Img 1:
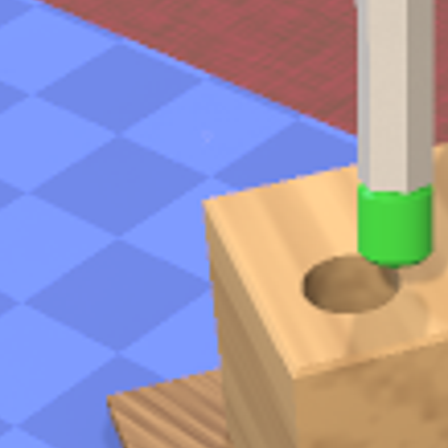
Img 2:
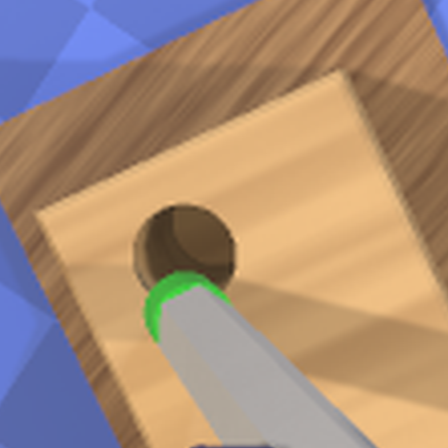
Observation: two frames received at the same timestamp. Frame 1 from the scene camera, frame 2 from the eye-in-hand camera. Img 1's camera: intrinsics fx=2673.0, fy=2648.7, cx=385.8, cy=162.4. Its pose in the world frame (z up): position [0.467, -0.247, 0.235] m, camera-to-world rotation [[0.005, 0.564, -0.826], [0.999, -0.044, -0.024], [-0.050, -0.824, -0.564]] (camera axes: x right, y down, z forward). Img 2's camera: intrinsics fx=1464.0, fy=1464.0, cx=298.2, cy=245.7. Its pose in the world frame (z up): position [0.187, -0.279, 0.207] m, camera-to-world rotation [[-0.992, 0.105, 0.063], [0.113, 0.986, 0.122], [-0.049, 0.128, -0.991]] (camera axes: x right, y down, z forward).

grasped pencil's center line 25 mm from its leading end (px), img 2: x=221, y=357
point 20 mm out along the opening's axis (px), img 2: x=159, y=283
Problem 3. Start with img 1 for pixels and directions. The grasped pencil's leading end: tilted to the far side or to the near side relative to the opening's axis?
near side
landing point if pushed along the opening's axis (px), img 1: x=397, y=284
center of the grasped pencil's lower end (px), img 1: x=395, y=257
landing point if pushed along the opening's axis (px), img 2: x=187, y=304
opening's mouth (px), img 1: x=351, y=284
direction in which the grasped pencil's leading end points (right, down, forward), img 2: [-0.23, -0.14, 0.96]
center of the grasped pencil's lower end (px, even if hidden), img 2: x=182, y=310
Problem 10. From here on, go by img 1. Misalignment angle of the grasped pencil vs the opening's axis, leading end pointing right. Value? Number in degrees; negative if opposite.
-3
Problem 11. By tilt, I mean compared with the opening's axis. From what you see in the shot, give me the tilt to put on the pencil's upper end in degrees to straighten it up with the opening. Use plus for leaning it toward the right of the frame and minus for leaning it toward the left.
-3°
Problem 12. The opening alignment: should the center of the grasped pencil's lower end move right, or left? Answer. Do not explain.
left
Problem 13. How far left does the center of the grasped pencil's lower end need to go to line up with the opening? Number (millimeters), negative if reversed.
5.5
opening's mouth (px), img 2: x=184, y=256
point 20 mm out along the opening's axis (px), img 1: x=341, y=147
